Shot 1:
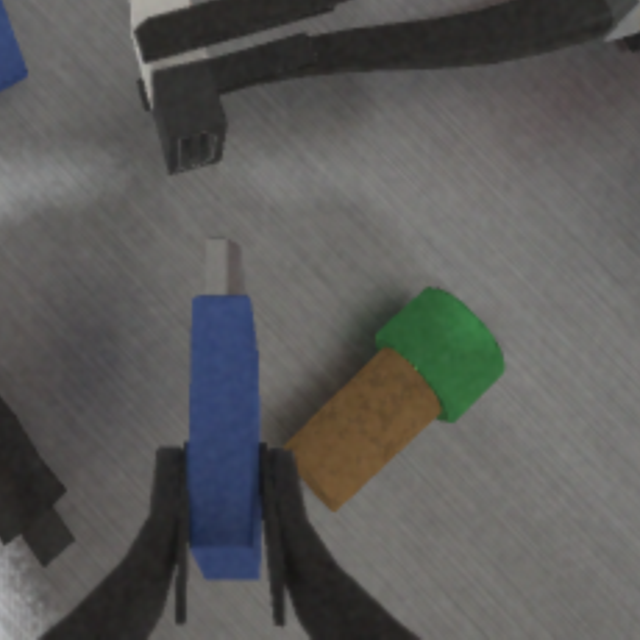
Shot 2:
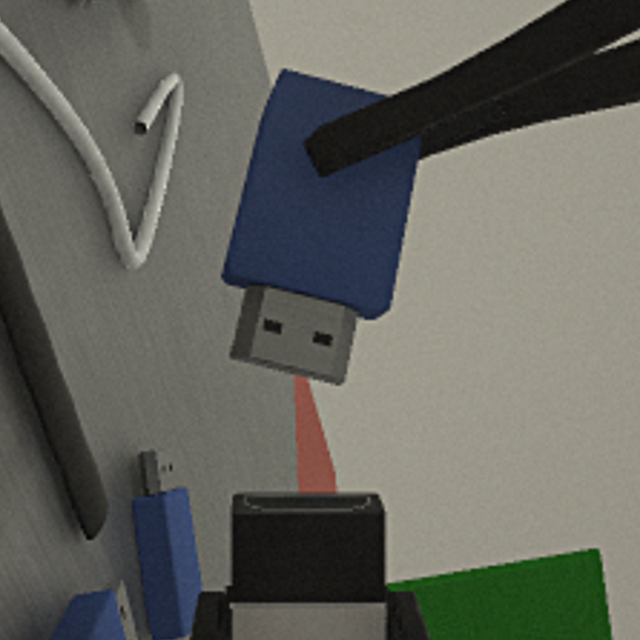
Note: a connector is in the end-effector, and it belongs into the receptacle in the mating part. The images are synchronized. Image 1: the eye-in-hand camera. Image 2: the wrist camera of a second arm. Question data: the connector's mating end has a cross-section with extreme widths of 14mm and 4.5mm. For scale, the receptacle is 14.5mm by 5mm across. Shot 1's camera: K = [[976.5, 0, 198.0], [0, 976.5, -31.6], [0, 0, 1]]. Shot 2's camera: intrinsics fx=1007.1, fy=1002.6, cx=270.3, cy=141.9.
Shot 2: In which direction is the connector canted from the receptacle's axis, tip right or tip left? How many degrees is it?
12 degrees left
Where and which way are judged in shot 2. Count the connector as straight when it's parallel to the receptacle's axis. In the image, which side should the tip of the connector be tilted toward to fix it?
Right
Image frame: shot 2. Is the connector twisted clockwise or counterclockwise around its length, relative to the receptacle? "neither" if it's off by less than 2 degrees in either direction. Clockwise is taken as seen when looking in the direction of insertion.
counterclockwise
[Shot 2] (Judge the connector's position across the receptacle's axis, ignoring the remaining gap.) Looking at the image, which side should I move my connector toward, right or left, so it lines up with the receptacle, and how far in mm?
Right, 2.3 mm
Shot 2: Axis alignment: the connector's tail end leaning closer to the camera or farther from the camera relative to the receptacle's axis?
farther
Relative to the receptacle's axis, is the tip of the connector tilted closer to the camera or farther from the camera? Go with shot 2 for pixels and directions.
closer
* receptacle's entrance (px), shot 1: (196, 150)
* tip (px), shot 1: (227, 260)
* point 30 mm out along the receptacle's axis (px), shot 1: (257, 366)
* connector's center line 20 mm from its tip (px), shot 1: (226, 411)
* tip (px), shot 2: (287, 370)
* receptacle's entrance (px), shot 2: (307, 503)
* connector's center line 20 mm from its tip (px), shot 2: (321, 213)
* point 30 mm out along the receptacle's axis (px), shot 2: (305, 249)
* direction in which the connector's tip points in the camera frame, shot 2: [-0.22, 0.91, -0.35]
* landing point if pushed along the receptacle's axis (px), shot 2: (287, 503)
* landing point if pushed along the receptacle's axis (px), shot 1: (197, 155)
